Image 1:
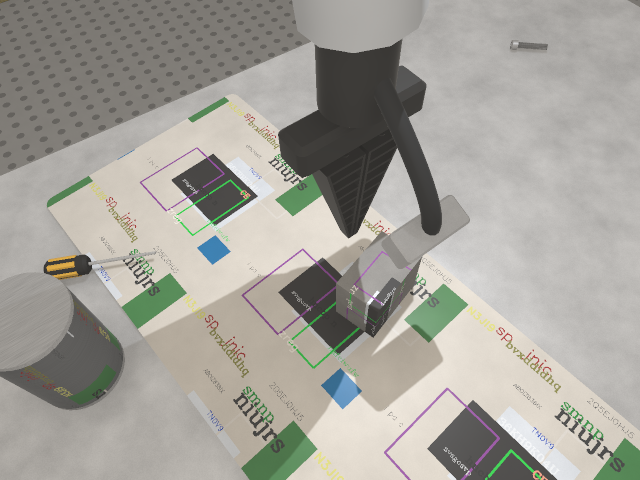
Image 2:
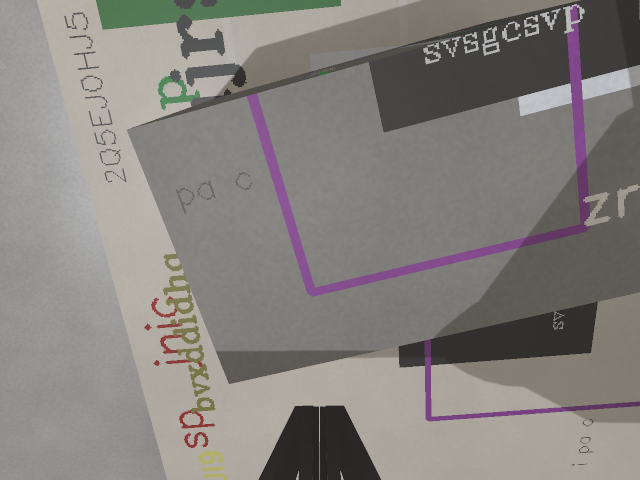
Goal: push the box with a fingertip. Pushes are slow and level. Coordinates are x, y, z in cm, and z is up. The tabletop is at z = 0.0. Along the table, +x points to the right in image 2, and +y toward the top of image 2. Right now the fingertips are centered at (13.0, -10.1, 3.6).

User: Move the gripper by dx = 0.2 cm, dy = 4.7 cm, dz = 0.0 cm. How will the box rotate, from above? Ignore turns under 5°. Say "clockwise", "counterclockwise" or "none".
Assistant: clockwise

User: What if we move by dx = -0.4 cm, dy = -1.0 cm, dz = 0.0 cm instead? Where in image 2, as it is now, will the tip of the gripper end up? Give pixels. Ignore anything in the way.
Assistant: (303, 459)
